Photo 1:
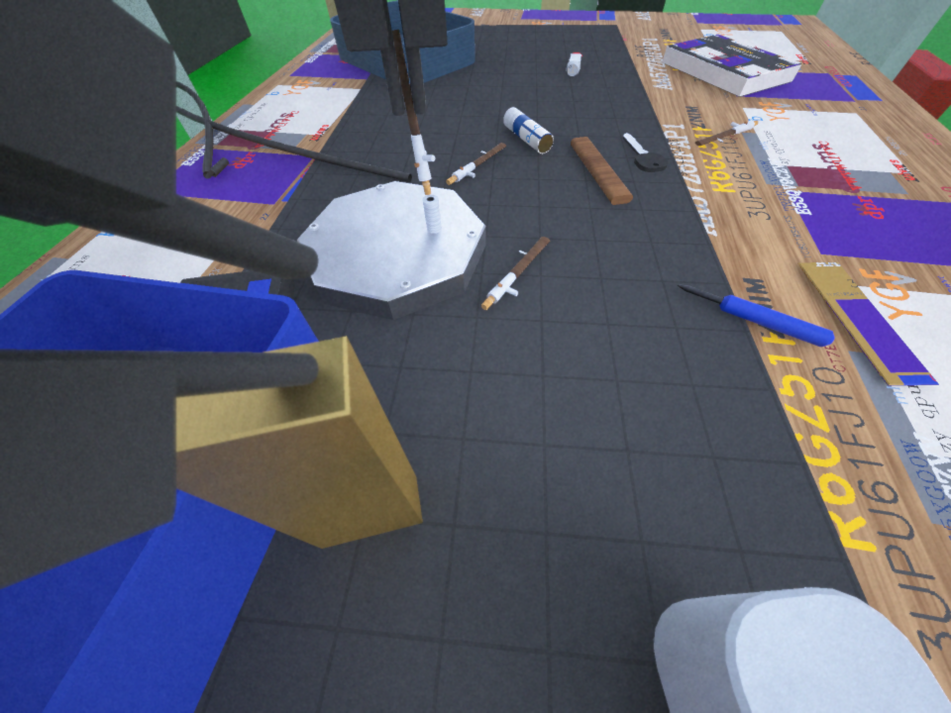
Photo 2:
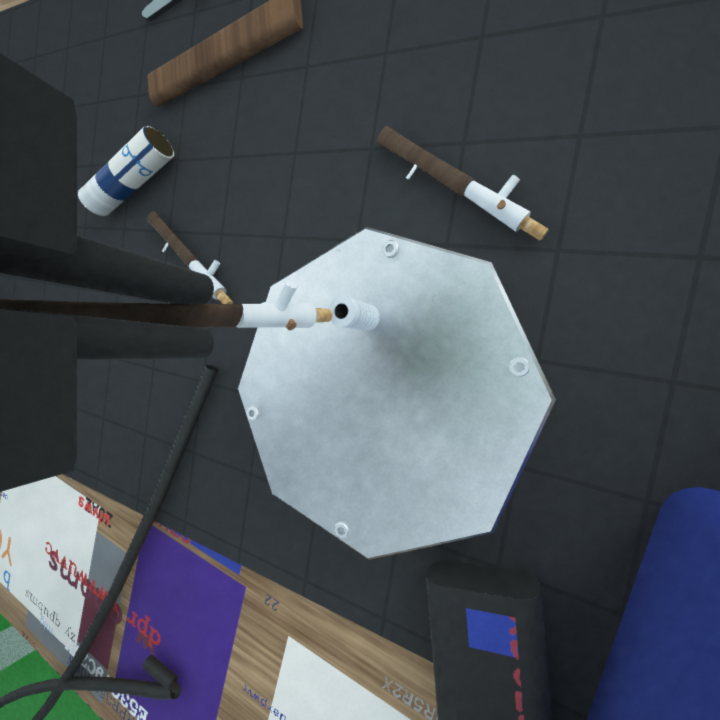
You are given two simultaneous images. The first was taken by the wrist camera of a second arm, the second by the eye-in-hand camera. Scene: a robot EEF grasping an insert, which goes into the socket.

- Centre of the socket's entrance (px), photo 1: [430, 199]
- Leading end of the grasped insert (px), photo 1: [428, 194]
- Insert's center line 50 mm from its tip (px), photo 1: [402, 72]
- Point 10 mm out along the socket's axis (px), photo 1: [427, 180]
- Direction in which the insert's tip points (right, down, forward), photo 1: [0.14, 0.76, 0.64]
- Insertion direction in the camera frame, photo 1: [0.02, 0.57, 0.82]
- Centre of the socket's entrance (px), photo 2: [341, 311]
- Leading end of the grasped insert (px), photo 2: [327, 315]
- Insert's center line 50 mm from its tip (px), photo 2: [102, 316]
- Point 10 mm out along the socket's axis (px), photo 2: [322, 306]
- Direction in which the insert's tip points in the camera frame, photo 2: [0.61, -0.09, 0.78]
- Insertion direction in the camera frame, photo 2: [0.39, 0.00, 0.92]
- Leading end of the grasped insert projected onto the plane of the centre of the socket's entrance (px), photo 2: [328, 315]
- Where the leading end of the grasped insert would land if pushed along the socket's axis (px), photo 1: [428, 195]
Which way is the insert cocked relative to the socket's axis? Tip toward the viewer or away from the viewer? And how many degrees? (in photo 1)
Toward, 15°
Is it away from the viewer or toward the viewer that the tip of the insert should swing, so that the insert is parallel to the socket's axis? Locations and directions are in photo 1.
Away
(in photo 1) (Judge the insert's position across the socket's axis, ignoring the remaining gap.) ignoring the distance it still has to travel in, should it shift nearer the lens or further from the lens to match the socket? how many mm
nearer the lens, 4 mm
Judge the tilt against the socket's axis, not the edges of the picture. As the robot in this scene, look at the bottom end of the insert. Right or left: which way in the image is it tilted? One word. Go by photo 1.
right
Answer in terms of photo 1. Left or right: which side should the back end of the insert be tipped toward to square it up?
Right
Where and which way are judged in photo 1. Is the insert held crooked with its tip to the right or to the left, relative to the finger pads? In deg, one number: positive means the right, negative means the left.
5
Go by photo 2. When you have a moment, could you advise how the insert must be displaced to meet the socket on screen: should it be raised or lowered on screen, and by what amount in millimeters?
Raised, 2 mm
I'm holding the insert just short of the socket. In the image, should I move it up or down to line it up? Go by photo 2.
up
